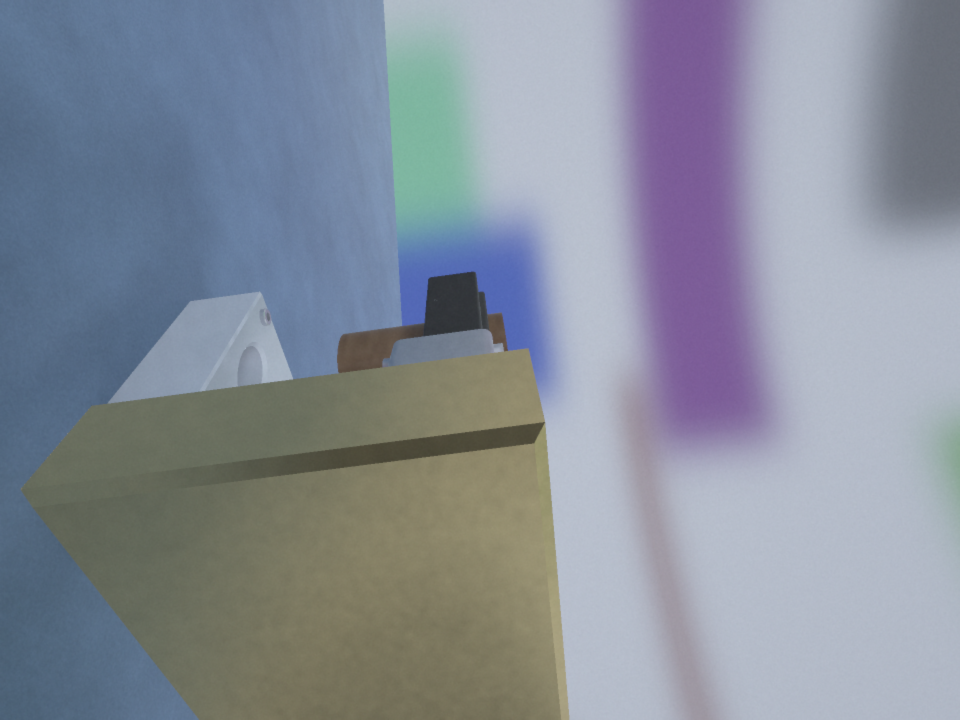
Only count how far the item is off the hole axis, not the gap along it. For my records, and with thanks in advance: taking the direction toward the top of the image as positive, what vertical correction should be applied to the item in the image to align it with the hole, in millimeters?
-1.1 mm
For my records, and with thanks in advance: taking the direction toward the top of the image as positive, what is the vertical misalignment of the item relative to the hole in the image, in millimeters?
+1.1 mm
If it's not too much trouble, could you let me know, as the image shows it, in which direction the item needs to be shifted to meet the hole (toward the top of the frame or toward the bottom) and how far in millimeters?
Toward the bottom of the frame, 1.1 mm
